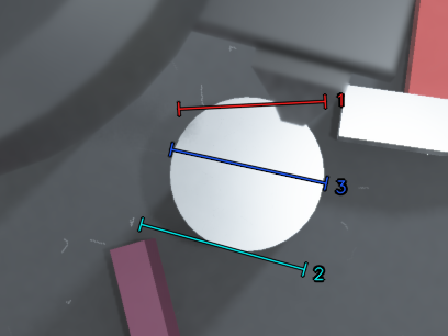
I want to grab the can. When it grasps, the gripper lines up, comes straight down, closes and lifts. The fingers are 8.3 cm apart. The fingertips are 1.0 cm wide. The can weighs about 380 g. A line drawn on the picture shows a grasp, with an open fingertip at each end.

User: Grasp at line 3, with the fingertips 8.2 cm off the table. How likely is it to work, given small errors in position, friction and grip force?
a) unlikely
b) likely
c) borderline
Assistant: b
